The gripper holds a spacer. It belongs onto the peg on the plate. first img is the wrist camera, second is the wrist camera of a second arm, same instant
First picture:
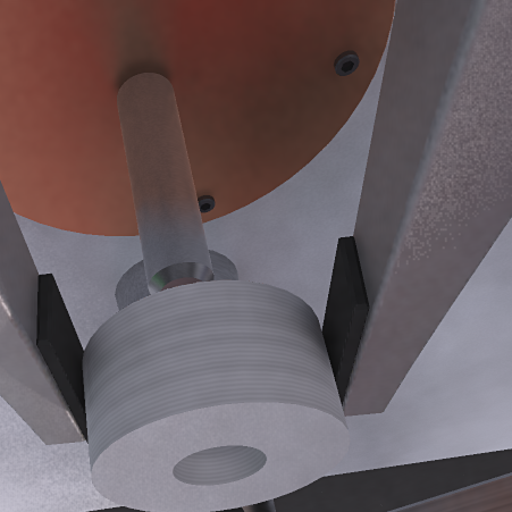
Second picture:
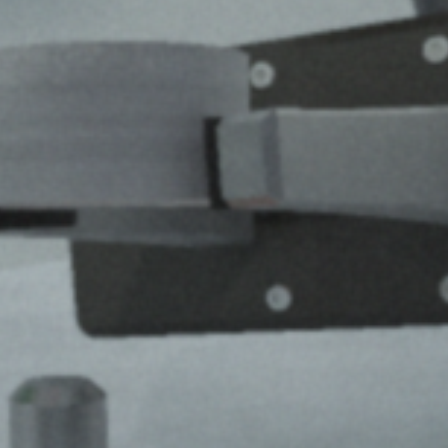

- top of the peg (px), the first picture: (182, 291)
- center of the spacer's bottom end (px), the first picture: (200, 356)
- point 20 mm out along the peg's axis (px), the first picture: (202, 393)
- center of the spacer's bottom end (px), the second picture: (109, 204)
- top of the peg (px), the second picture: (57, 380)
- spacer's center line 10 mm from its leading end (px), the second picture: (108, 123)
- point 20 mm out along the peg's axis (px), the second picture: (53, 211)
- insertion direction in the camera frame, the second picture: [0.02, 0.99, 0.12]
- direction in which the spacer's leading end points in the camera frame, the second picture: [0.01, 1.00, 0.06]
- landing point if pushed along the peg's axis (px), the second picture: (112, 364)
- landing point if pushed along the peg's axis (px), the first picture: (178, 245)
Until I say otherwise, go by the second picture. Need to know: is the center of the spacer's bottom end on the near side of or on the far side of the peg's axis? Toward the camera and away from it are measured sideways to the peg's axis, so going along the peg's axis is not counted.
far side
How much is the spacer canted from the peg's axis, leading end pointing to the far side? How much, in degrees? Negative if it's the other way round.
-4
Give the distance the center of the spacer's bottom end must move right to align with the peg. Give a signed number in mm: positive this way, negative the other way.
-7
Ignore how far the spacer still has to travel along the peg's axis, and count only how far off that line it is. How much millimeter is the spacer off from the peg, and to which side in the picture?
7 mm to the right
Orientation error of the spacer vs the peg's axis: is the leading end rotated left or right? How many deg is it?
1° left
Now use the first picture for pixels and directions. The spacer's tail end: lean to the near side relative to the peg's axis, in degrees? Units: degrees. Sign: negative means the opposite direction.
+3
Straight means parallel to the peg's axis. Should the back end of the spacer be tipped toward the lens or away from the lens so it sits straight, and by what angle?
Away from the lens, 3°
